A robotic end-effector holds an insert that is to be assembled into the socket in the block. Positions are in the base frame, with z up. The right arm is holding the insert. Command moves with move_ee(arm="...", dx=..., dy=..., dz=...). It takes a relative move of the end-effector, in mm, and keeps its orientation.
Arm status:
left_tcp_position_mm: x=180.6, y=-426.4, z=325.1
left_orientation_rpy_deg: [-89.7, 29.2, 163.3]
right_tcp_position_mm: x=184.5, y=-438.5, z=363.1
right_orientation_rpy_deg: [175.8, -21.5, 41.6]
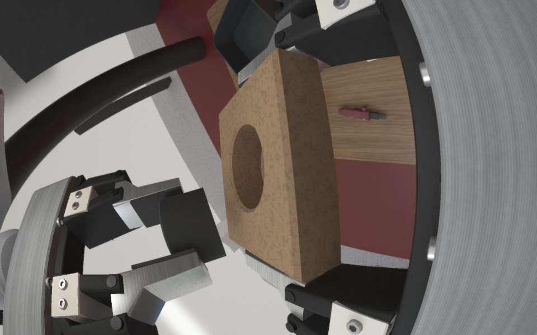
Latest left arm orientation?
[-89.7, 29.2, 163.3]

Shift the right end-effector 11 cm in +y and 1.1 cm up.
move_ee(arm="right", dx=0.0, dy=110.0, dz=11.0)
